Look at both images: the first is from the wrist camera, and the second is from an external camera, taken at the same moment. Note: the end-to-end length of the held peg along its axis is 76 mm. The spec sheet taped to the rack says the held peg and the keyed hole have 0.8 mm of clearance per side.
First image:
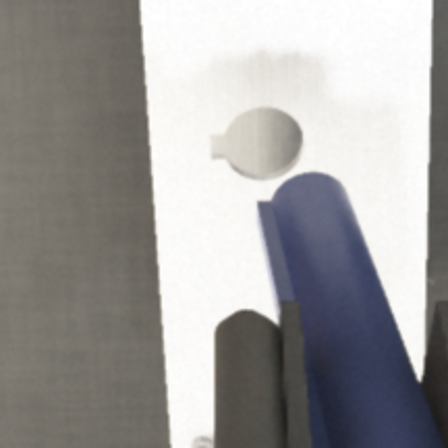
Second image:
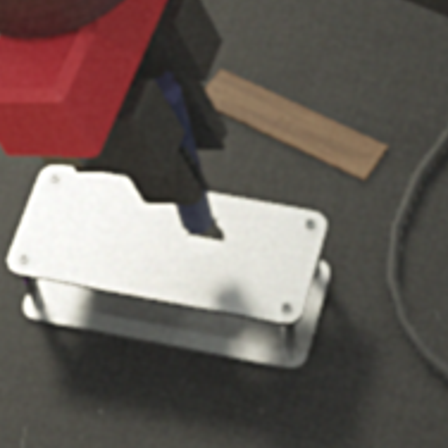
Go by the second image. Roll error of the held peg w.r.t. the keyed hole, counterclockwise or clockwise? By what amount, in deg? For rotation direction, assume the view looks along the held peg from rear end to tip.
clockwise, 3°

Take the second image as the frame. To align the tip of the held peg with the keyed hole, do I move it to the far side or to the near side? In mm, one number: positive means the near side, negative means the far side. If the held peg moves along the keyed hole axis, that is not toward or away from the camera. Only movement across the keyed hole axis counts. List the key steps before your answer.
The second image: tip at (196, 219), keyed hole at (205, 237)
The first image: tip at (309, 207), keyed hole at (263, 144)
Let g be the gap along the axis, d the offset away from the second image's camera, and s the offset to the right in the second image
s ≈ -2.0 mm
In the second image it looks 6.8 mm out along the axis: 0.54 g + 0.84 d = 6.8
In the first image it looks 5.1 mm across the axis (right is positive): -0.96 d - 0.28 s = 5.1
Solving: g = 19.9 mm, d = -4.7 mm
=> -4.7
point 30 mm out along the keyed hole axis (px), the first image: (281, 249)
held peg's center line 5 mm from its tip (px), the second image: (194, 211)
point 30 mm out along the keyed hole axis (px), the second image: (197, 190)
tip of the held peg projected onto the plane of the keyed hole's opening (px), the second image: (202, 250)
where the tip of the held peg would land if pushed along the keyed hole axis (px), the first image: (294, 142)
